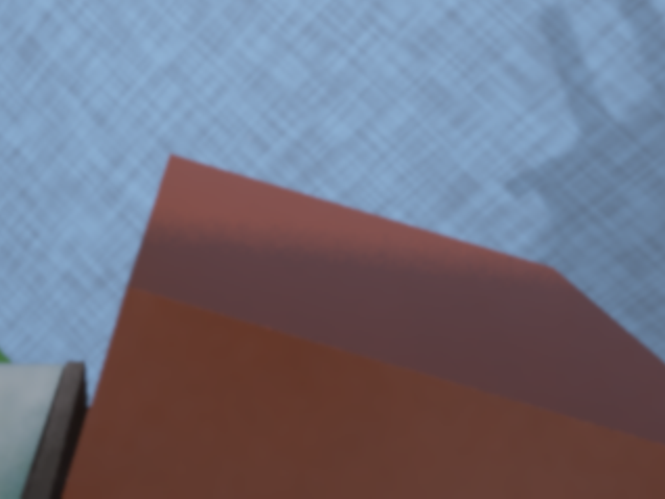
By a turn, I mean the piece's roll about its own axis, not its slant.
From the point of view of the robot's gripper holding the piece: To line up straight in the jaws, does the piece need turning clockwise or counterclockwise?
Counterclockwise
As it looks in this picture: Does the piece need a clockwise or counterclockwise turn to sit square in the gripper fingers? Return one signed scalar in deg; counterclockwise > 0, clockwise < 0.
+17
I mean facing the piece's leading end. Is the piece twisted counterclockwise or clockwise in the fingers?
Counterclockwise
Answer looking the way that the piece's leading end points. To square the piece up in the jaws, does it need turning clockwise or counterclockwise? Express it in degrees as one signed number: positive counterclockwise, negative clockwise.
+17
